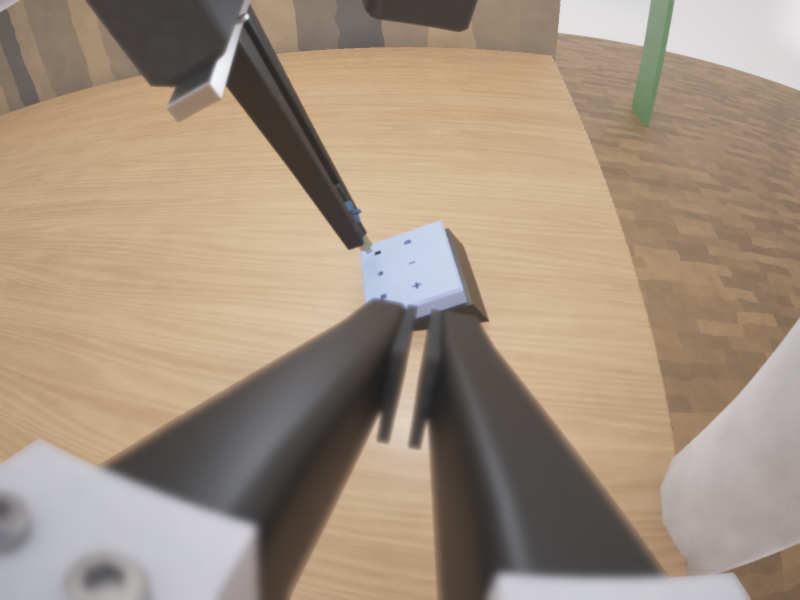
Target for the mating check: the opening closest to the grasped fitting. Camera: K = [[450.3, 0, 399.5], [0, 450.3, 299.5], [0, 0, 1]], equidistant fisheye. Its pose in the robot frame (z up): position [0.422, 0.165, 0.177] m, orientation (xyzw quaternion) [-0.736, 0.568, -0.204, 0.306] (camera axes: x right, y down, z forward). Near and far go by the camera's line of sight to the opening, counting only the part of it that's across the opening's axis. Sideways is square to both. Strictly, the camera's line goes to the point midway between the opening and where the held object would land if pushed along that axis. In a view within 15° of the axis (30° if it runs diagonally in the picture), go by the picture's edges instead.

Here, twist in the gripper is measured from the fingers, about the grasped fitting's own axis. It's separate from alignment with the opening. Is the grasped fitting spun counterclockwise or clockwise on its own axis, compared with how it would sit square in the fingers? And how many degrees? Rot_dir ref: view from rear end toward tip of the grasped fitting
Hard to tell from this view: probably between 11° clockwise and 45° counterclockwise. A closer look or another angle would help.
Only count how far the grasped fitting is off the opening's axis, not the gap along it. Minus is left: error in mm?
-3.9 mm
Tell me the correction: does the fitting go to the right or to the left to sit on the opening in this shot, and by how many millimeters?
To the right, 3.9 millimeters
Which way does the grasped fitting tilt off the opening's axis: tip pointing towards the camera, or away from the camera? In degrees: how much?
10° away
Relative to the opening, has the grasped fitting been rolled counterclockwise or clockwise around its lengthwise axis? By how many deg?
Unclear from this view: somewhere between 27° clockwise and 29° counterclockwise. I'd look again from closer, or from another side.
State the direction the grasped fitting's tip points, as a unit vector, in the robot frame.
[0.27, -0.19, -0.95]
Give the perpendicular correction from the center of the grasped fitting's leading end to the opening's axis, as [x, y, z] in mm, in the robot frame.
[1.4, -3.6, 1.1]
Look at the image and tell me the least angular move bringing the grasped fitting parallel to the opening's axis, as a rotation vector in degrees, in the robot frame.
[-4, 9, -3]
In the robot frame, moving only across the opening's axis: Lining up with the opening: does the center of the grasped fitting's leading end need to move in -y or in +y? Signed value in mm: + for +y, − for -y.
-3.6
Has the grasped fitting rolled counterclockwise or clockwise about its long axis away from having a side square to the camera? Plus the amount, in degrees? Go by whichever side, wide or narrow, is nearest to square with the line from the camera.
Hard to tell from this view: probably between 21° clockwise and 35° counterclockwise. A closer look or another angle would help.
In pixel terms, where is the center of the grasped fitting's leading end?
(369, 251)
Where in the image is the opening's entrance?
(377, 252)
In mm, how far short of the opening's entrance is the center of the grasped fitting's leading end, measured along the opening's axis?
2.9 mm
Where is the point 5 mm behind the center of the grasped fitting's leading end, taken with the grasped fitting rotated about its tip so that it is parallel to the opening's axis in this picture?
(365, 245)
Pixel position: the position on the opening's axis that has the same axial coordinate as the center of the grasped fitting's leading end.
(375, 249)
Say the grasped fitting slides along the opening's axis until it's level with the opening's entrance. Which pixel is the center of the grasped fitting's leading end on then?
(371, 255)
